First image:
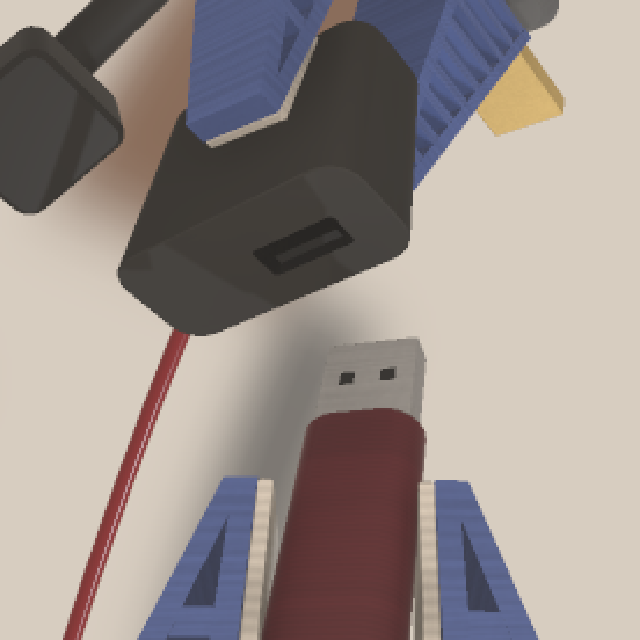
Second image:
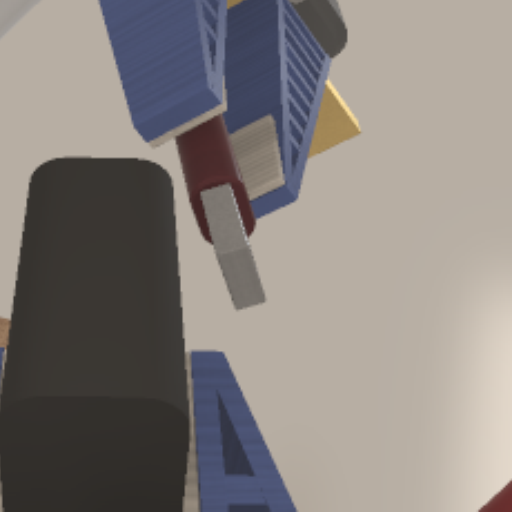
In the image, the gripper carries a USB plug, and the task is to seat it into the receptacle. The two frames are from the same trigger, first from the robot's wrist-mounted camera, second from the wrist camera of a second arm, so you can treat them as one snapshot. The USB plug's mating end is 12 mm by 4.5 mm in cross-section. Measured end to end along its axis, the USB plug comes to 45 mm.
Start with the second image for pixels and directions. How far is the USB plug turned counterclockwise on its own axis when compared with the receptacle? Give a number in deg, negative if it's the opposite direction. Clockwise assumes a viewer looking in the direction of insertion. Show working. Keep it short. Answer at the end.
Across its tip, its midline runs from [226, 284] to [258, 275]
Matched to the receptacle, that would run from [225, 280] to [258, 278]
So it's rolled about 18° clockwise
So: -18
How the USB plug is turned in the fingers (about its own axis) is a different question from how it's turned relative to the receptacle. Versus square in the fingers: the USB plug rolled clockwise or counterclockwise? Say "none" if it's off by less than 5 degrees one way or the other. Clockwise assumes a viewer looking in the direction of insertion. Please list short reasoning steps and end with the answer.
Across its tip, its midline runs from [226, 284] to [258, 275]
Square in the fingers, that would run from [228, 287] to [256, 271]
So it's rolled about 18° counterclockwise
So: counterclockwise
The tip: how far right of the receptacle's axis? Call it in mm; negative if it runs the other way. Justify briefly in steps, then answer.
Tip at [242, 279], receptacle at [107, 303]
Gap along the axis ≈ 3.3 mm
Pushed straight in, it lands at [245, 300]
Its miss has a component of 138.0 px right
Scale that way ≈ 7.59 px/mm
Offset = 138.0 / 7.59 = 18.2 mm
So: +18.2
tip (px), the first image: [377, 352]
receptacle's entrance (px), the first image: [302, 246]
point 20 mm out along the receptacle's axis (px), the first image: [277, 390]
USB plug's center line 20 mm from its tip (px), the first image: [356, 494]
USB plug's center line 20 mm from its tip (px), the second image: [213, 177]
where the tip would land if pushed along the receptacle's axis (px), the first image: [379, 331]
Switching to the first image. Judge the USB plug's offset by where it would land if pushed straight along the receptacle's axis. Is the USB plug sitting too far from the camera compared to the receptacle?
Yes
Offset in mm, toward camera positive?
-14.5 mm
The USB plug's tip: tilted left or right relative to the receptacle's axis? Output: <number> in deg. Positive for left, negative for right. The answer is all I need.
-3
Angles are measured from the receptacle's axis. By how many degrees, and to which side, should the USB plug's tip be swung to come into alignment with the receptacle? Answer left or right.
3 degrees, left
